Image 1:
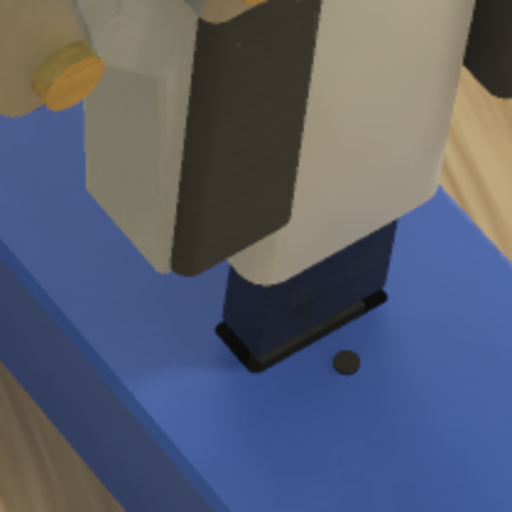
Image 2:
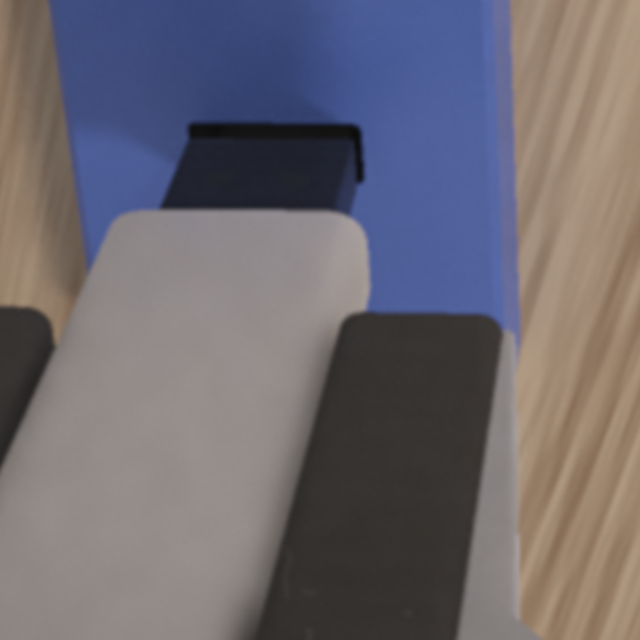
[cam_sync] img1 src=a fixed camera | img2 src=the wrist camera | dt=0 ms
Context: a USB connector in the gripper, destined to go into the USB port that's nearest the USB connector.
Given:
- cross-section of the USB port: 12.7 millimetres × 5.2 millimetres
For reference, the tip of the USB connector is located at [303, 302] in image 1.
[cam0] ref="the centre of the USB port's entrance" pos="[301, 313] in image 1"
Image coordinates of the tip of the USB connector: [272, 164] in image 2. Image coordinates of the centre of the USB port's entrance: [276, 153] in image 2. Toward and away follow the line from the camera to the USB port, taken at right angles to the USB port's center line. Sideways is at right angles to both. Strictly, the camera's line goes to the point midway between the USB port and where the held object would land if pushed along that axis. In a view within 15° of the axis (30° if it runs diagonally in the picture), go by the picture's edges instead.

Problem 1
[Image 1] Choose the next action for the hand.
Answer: It's lined up and straight, so push it straight in.
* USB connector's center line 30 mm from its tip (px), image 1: [345, 56]
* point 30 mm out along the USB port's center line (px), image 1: [340, 70]
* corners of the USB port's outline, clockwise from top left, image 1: [210, 327], [348, 250], [391, 298], [253, 377]
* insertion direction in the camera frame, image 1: [0.04, 0.59, 0.81]
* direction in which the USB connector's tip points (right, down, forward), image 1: [0.03, 0.59, 0.81]
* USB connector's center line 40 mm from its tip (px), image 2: [144, 543]
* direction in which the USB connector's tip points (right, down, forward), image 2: [0.00, -0.45, 0.89]
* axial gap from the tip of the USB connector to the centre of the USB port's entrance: 1.5 mm
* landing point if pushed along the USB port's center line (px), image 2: [276, 154]
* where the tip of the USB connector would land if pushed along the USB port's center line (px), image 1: [301, 313]
